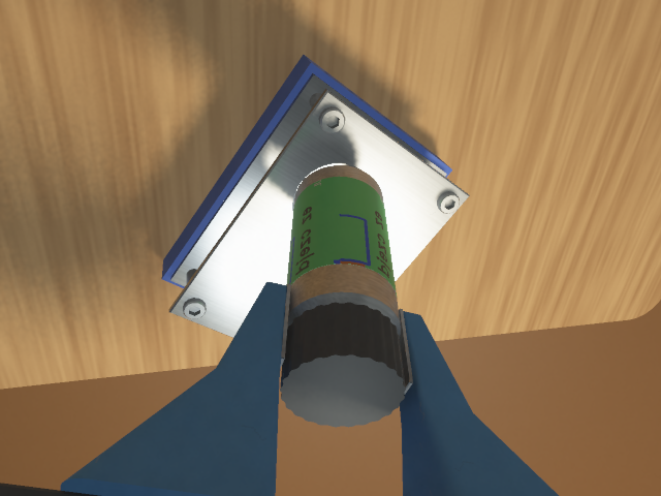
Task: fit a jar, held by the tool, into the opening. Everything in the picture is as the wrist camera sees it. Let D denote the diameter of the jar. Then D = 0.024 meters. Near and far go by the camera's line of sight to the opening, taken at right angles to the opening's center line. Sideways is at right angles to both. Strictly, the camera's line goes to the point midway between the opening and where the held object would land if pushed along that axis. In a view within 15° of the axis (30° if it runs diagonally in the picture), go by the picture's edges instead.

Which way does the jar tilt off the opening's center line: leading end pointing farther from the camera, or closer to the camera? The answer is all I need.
closer

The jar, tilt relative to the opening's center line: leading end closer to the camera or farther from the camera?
closer

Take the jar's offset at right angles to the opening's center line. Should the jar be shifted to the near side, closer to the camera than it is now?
No

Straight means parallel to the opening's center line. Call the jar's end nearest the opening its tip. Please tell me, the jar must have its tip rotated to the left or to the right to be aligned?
To the left.

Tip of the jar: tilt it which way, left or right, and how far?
15.8° to the left

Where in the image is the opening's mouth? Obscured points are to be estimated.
(334, 203)

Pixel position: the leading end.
(338, 199)

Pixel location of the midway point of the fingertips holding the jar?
(341, 306)

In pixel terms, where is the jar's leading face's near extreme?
(323, 170)

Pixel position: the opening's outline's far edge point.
(352, 235)

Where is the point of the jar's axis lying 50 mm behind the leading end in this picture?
(341, 345)

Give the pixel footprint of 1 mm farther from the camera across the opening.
3.0

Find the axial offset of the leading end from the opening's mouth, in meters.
0.008 m

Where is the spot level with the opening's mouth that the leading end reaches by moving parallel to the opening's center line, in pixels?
(332, 187)

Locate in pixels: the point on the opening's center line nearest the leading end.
(341, 215)
